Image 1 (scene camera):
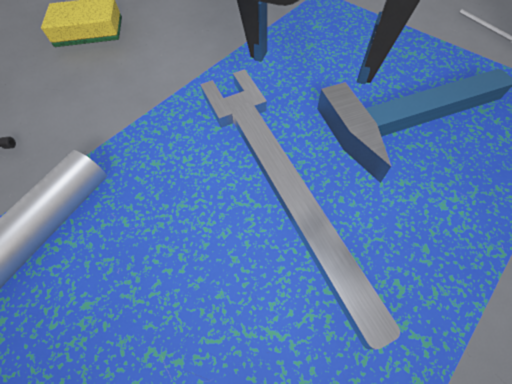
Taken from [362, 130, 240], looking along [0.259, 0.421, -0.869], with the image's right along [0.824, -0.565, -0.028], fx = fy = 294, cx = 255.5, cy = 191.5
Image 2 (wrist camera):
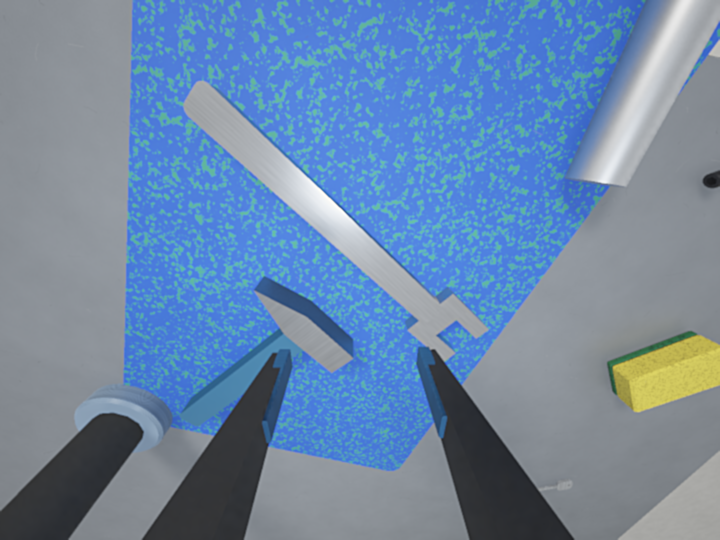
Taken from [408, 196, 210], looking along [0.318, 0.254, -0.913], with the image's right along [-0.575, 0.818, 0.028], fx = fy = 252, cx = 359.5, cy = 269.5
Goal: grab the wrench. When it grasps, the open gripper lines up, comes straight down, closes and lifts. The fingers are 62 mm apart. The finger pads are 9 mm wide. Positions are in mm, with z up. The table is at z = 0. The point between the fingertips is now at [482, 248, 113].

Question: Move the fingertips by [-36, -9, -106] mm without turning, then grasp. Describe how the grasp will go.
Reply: A finger hits the wrench on the way in.

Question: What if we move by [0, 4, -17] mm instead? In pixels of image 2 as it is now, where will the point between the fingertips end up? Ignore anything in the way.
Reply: [360, 337]

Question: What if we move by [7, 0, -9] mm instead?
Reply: [346, 353]
